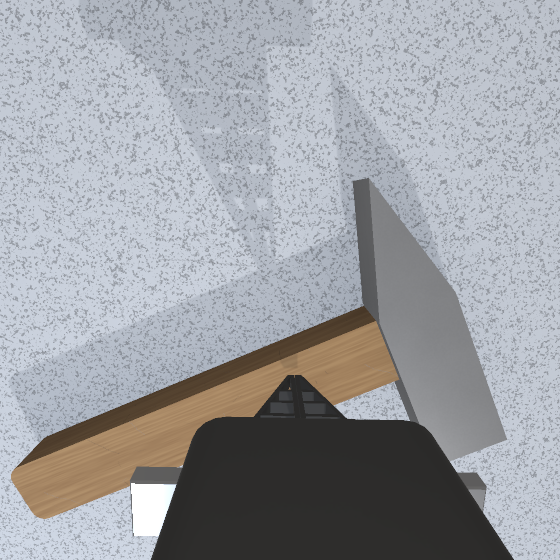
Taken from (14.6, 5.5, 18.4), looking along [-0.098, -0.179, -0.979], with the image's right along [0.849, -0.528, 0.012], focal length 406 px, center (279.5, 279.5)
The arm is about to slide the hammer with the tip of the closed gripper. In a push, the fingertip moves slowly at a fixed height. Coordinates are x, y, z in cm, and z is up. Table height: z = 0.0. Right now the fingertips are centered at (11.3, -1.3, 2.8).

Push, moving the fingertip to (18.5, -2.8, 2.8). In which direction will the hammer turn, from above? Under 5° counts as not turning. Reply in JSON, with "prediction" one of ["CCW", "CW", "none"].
{"prediction": "CW"}

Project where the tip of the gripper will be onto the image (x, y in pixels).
(465, 320)

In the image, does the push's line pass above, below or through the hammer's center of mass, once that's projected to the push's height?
Above it
